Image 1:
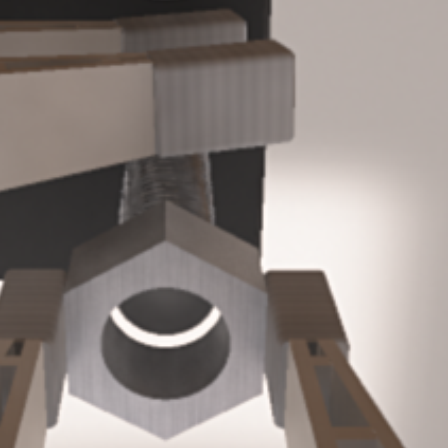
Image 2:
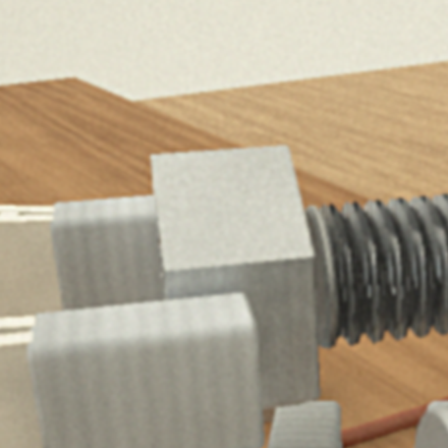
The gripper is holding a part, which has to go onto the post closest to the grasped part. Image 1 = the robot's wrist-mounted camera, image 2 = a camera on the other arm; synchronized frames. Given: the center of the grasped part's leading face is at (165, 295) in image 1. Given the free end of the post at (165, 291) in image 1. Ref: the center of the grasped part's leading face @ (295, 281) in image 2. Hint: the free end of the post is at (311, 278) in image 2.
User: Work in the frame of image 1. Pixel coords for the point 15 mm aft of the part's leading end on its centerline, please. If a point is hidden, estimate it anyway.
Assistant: (165, 338)

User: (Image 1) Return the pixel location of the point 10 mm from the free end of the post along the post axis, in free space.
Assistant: (165, 318)

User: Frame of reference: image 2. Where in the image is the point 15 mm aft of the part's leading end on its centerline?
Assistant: (181, 293)

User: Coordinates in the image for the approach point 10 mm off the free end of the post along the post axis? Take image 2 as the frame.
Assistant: (237, 285)

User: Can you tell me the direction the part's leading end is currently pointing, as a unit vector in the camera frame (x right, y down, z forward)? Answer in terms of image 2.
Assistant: [0.97, -0.11, 0.22]

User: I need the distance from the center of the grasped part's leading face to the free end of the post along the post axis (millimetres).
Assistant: 2 mm

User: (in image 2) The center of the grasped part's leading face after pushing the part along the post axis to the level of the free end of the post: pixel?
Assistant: (312, 280)

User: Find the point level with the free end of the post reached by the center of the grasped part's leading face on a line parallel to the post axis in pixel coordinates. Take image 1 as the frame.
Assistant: (165, 289)

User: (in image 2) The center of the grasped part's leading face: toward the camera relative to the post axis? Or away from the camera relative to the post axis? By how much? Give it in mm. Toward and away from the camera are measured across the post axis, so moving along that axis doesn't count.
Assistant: 0 mm

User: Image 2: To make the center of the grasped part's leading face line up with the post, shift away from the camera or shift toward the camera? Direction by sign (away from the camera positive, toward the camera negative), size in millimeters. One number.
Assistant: 0

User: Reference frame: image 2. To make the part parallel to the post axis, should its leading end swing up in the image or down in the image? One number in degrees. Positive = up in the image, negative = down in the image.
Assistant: 0

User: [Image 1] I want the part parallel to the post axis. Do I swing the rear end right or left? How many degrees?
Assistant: 0°
